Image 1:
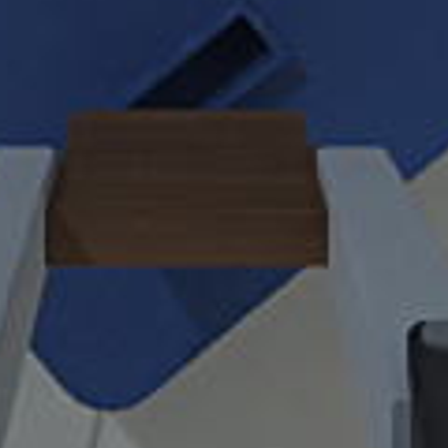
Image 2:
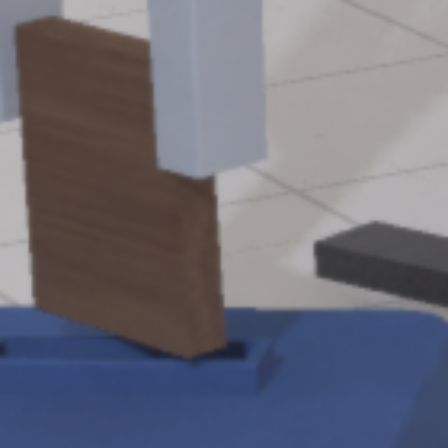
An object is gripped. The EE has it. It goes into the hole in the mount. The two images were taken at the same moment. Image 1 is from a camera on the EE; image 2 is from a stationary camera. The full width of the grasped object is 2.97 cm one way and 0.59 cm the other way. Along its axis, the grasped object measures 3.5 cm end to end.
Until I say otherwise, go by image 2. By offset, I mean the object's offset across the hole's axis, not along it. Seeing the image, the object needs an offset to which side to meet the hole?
The left
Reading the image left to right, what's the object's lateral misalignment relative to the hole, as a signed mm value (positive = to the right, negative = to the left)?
+0.7 mm
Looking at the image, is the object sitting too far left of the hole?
No
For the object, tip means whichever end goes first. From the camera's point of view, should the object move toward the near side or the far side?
Toward the near side.
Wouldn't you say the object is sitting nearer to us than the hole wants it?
No
